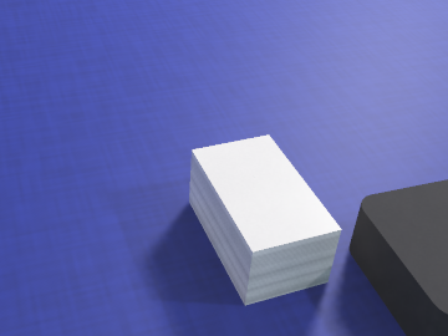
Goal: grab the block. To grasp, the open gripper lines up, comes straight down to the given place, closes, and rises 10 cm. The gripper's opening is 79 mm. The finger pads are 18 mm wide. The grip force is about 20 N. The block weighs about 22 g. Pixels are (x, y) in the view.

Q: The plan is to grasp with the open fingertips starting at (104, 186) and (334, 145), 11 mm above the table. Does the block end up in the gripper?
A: Yes
